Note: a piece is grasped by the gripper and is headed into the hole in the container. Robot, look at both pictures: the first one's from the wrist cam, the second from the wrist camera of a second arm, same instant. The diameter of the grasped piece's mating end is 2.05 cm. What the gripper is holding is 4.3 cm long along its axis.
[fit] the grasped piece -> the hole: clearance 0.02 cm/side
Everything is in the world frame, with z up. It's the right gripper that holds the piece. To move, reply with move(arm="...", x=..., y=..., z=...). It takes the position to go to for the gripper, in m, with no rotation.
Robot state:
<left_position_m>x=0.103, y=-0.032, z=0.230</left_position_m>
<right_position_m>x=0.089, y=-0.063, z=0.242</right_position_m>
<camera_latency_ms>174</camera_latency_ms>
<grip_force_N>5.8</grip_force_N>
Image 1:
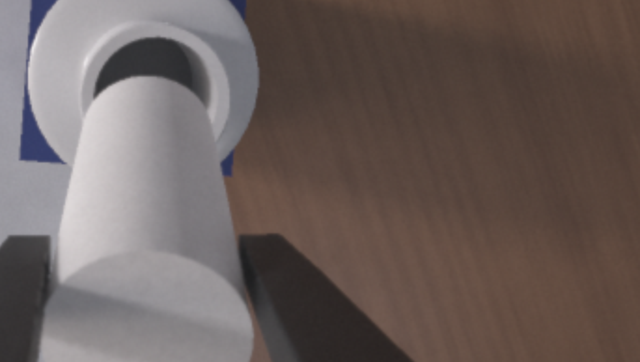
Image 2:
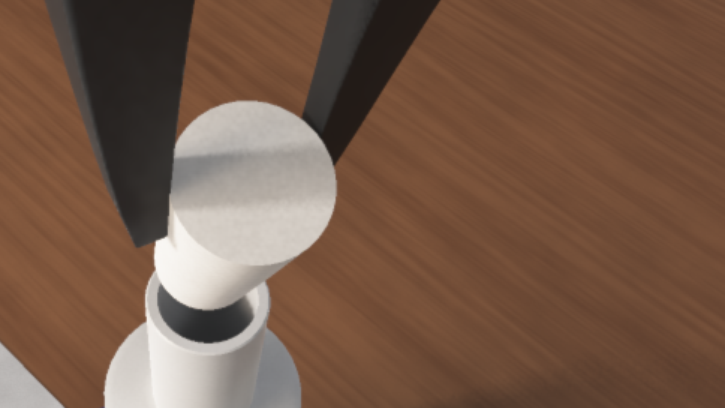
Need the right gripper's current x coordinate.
0.089 m

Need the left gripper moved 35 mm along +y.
move(arm="left", x=0.103, y=0.003, z=0.230)
